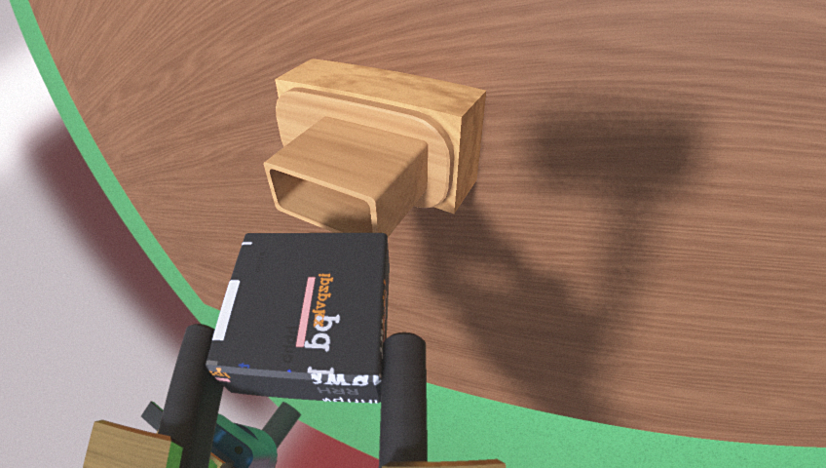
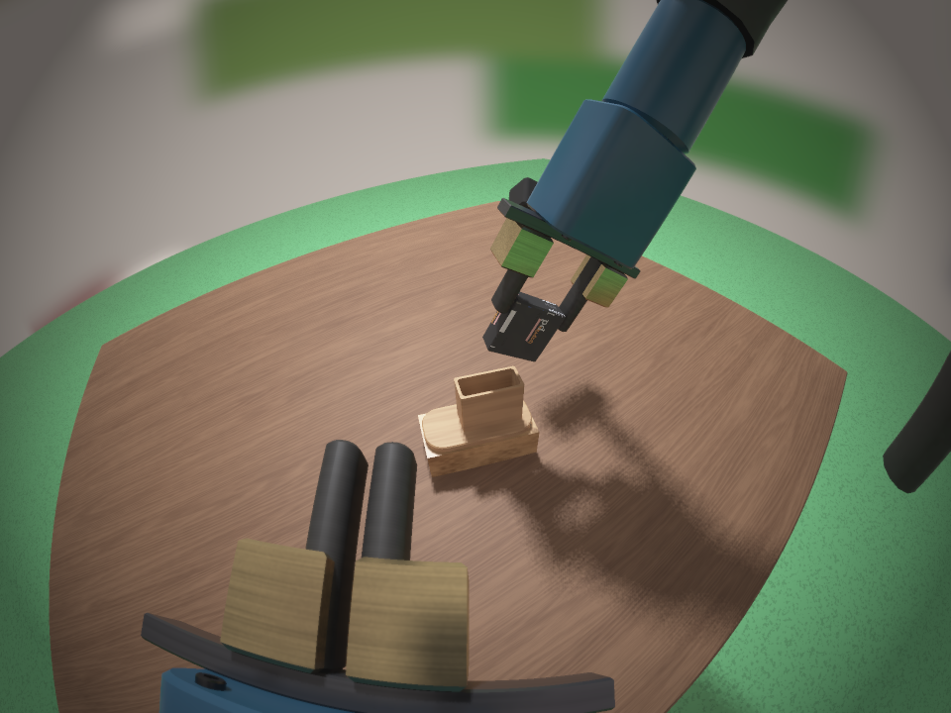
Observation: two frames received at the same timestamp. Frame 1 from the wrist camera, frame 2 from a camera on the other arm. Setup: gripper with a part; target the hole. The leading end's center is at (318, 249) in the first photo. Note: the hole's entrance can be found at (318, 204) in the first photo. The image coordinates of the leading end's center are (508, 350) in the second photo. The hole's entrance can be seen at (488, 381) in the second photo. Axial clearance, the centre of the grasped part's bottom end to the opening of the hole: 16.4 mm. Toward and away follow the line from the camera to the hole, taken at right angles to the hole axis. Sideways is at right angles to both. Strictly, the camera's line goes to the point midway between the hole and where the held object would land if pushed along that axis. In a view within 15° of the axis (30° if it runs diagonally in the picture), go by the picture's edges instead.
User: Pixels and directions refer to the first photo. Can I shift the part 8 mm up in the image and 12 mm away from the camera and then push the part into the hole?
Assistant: No. Swing the part's tail end 23° up in the image and 16° away from the camera, pivoting on its leading end. Then make that move, and push it straight in.
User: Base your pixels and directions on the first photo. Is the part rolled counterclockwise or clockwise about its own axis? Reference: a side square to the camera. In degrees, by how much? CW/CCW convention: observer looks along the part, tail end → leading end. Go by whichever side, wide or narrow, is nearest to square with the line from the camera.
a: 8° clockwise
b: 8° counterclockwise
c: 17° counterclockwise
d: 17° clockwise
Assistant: c
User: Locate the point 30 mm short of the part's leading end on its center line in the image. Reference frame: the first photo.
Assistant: (297, 372)
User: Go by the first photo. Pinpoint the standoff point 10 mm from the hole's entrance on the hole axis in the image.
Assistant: (295, 227)
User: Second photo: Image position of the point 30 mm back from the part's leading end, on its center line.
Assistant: (535, 307)
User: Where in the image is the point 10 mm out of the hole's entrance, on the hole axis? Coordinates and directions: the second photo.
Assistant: (488, 368)
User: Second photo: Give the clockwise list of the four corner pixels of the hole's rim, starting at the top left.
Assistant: (456, 379), (512, 367), (521, 384), (462, 396)
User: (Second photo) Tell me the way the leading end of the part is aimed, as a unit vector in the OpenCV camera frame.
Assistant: [-0.43, 0.74, 0.51]
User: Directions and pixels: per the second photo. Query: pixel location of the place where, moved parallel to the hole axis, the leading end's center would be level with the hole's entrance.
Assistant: (508, 372)
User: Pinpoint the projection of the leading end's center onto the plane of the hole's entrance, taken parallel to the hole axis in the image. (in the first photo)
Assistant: (357, 206)
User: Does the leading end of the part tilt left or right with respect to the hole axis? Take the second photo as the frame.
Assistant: left
